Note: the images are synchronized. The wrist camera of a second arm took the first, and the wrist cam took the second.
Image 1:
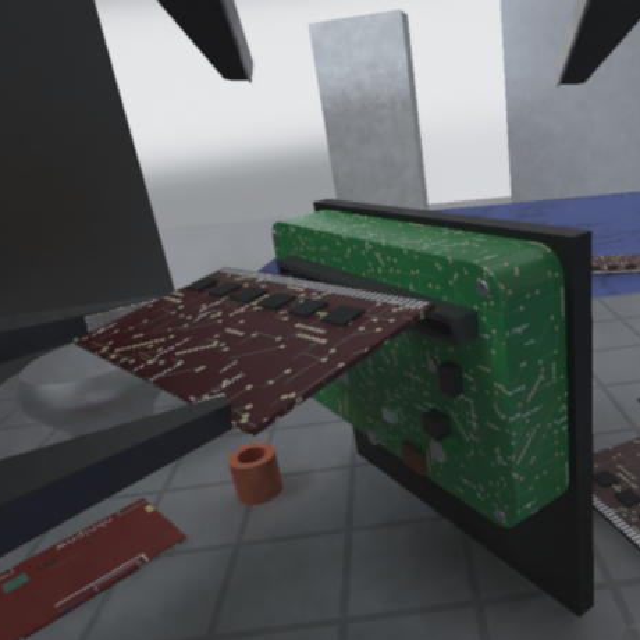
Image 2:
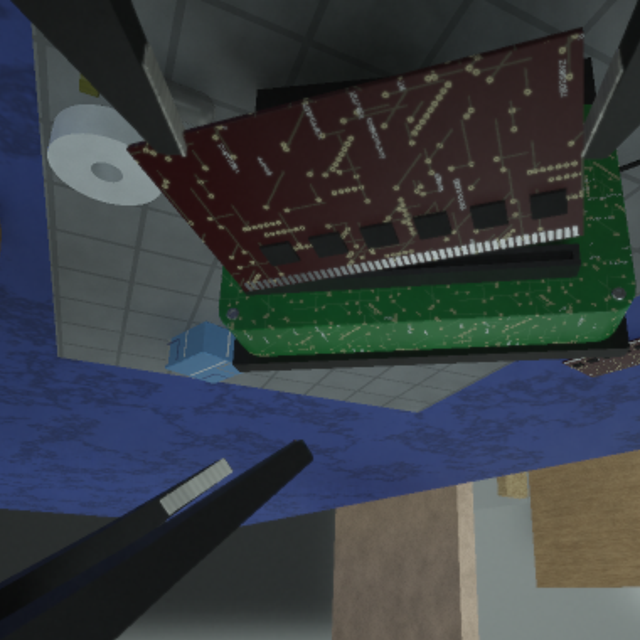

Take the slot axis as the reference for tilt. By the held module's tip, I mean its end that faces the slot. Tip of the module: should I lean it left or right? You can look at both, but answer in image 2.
Left.

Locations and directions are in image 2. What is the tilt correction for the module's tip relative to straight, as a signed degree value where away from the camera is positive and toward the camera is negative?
+10°

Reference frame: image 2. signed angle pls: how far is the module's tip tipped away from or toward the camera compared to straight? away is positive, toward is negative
-10°

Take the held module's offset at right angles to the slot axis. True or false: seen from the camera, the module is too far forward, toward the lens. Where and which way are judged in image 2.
True

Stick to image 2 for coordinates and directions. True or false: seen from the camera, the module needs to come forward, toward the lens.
False

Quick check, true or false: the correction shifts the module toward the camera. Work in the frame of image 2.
False
